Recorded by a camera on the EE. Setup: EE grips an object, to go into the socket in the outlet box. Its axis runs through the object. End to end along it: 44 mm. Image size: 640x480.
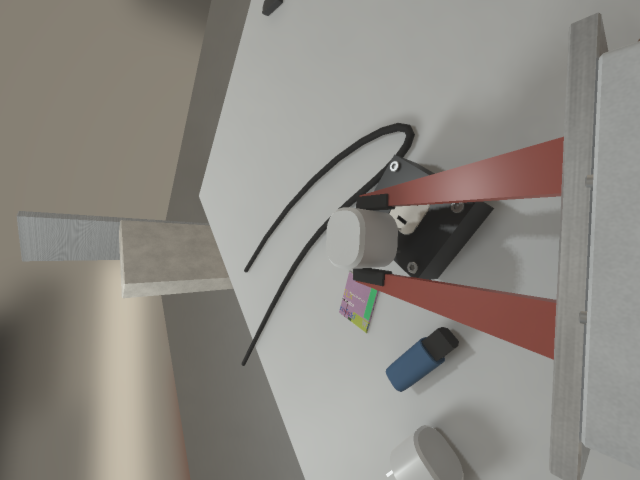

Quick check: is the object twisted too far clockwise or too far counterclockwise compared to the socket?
counterclockwise
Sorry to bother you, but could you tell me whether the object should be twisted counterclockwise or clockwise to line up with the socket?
Clockwise
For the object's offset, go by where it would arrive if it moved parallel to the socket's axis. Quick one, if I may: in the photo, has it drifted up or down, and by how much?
Down, 17 mm
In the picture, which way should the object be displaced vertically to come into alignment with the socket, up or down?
Up
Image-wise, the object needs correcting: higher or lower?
Higher
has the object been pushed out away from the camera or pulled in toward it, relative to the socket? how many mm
pushed out away from the camera, 3 mm
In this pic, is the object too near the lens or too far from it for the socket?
Too far
